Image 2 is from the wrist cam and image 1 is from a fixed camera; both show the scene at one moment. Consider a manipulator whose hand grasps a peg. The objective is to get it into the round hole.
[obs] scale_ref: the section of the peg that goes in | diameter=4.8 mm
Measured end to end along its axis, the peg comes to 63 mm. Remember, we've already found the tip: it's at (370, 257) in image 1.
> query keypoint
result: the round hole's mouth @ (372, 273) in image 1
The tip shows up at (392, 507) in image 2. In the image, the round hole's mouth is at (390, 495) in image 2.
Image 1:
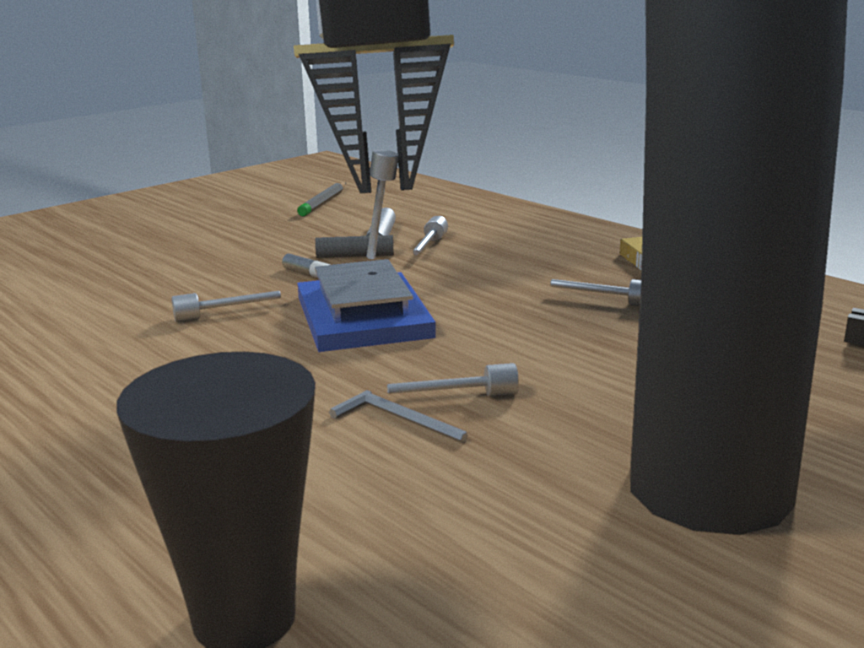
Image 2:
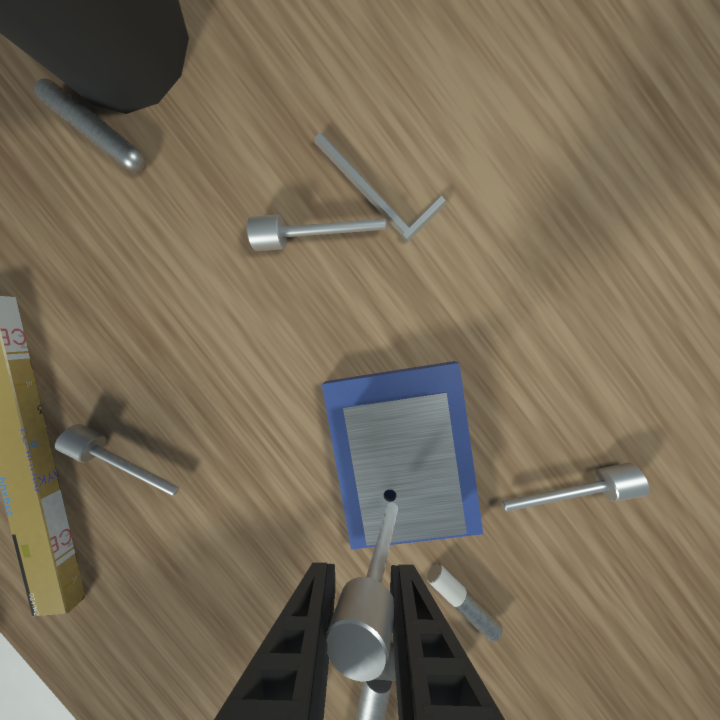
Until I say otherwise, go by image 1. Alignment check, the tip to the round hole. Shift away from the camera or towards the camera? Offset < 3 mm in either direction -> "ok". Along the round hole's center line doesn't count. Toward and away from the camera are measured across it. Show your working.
Image 1: tip at (370, 257), round hole at (372, 273)
Image 2: tip at (392, 507), round hole at (390, 495)
Let g be the gap along the axis, d the offset away from image 1's camera, and s the offset to the right in image 1
s ≈ -0.7 mm
In image 1 it looks 9.1 mm out along the axis: 0.94 g + 0.34 d = 9.1
In image 2 it looks 4.6 mm out along the axis: 0.47 g + 0.88 d - 0.08 s = 4.6
Solving: g = 9.7 mm, d = 0.0 mm
=> ok

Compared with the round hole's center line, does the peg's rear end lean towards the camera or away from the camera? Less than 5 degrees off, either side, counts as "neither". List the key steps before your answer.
If it were straight, the peg would be seen about 71° from end-on
It's seen about 72° from end-on
Its rear end leans 72 - 71 = 1° away from the camera, so its tip points towards the camera
=> neither

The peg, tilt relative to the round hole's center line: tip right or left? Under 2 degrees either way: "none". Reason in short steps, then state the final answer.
Tip at (370, 257)
50 mm back along its center line: (382, 174)
If it were straight, that would be at (366, 173)
The difference has a component of 15.8 px right
At about 1.78 px/mm, that's 15.8 / 1.78 = 8.9 mm
Its rear end leans asin(8.9 / 50) = 10° that way, so its tip points left
=> left

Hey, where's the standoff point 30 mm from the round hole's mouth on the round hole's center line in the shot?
(370, 224)

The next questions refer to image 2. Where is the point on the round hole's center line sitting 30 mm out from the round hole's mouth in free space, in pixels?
(392, 538)

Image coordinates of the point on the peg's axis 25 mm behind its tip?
(382, 546)

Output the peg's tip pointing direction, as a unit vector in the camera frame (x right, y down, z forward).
[0.23, -0.09, 0.97]

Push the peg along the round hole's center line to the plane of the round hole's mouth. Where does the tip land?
(391, 495)

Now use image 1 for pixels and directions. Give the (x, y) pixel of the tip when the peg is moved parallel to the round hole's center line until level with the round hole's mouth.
(371, 273)
